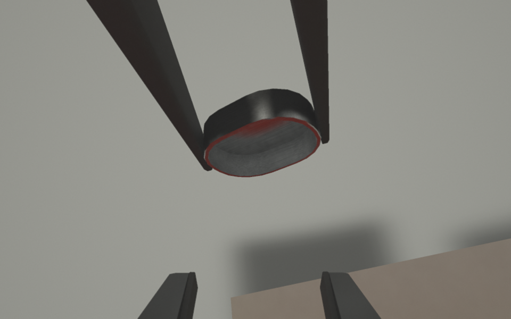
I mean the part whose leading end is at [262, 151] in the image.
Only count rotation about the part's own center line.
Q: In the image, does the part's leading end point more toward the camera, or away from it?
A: toward

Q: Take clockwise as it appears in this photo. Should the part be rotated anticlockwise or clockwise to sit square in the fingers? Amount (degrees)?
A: clockwise, 18 degrees
